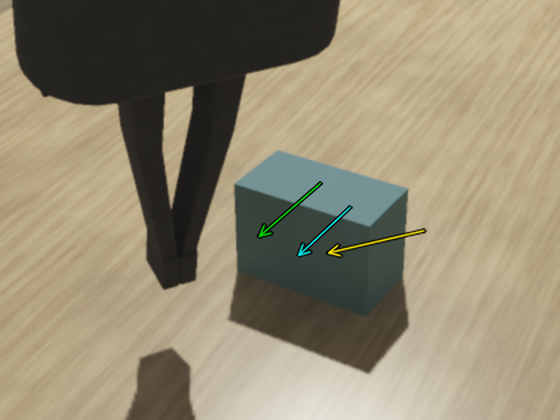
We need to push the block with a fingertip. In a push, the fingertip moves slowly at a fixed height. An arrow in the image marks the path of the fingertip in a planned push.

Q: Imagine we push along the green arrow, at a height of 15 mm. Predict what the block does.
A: It slides, and turns counterclockwise by about 50° (seen from above).
